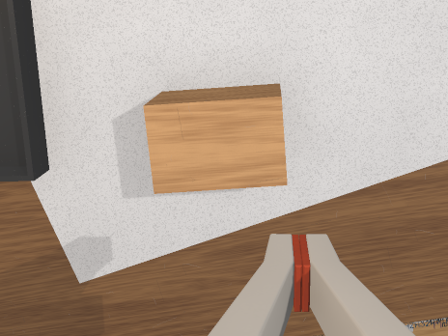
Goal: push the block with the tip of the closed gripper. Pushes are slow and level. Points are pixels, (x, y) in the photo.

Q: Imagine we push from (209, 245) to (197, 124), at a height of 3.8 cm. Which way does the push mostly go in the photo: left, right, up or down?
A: up

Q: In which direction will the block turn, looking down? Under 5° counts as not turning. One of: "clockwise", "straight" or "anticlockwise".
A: clockwise
